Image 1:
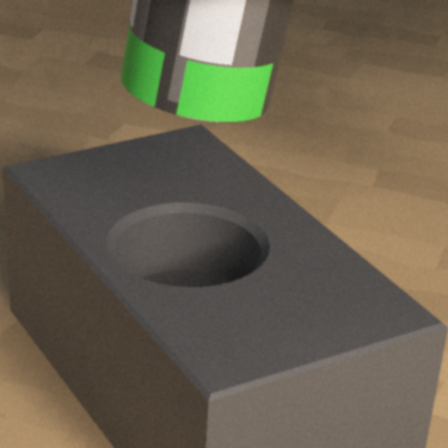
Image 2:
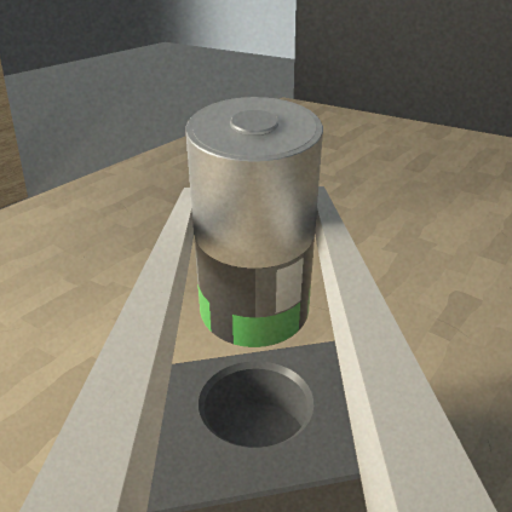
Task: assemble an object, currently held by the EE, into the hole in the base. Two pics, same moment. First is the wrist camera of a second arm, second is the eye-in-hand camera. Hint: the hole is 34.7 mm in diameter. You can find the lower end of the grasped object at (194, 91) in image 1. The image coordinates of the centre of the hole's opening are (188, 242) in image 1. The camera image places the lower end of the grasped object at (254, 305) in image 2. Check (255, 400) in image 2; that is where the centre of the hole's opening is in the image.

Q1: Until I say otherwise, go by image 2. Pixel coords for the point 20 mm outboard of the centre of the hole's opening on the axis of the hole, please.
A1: (255, 353)

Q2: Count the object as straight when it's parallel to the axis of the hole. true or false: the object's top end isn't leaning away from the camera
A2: true

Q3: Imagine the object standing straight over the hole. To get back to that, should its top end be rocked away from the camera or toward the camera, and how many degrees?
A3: Away from the camera, 9.5 degrees.

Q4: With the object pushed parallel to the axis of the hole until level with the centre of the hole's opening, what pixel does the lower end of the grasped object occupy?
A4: (255, 400)

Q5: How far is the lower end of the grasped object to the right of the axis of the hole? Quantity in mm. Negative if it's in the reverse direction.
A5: 0

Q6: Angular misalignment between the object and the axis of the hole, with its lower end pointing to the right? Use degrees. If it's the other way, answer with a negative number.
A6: -0.3

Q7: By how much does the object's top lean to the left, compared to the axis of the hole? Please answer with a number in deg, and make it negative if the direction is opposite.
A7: -0.3

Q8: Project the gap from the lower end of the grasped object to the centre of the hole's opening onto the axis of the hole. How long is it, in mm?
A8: 38 mm

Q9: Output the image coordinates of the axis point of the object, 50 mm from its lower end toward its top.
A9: (254, 164)

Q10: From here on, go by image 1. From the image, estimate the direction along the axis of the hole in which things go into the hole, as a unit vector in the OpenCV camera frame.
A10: [-0.02, 0.81, 0.58]

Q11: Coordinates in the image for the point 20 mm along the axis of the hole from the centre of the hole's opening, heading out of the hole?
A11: (191, 166)

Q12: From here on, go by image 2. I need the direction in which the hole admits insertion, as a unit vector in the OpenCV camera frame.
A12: [0.01, 0.90, 0.44]

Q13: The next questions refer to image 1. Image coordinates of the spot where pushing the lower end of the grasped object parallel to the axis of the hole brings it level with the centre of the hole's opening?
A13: (188, 243)
